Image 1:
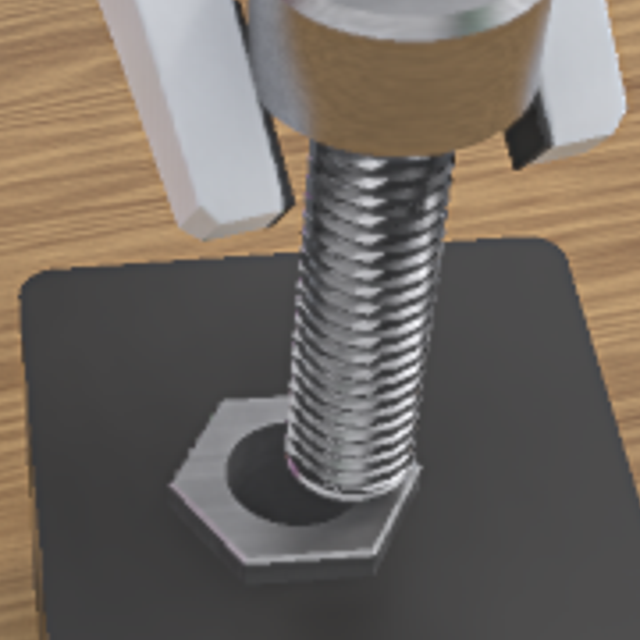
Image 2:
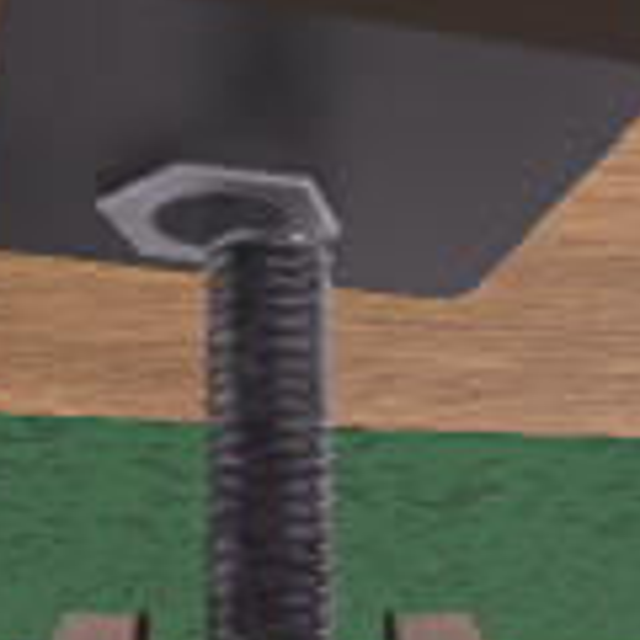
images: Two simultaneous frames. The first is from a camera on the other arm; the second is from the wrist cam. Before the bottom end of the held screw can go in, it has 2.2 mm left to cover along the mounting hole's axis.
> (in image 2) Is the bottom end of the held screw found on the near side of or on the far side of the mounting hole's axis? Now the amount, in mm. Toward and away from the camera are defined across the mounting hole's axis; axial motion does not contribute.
1.5 mm to the far side
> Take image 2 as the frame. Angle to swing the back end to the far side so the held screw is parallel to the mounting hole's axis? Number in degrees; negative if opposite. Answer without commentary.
1.0
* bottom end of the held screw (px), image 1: (348, 457)
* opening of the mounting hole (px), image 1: (295, 472)
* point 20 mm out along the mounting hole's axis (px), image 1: (306, 318)
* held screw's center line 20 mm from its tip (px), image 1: (365, 297)
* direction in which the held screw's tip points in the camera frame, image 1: [0.03, 0.66, 0.75]
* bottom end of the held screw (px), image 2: (266, 250)
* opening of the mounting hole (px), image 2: (219, 221)
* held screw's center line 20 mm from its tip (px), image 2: (266, 454)
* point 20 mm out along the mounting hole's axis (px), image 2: (213, 426)
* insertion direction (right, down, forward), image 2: [0.02, -0.92, 0.38]
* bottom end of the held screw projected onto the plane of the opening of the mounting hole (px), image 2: (267, 229)
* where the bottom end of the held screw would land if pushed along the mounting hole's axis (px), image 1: (346, 473)
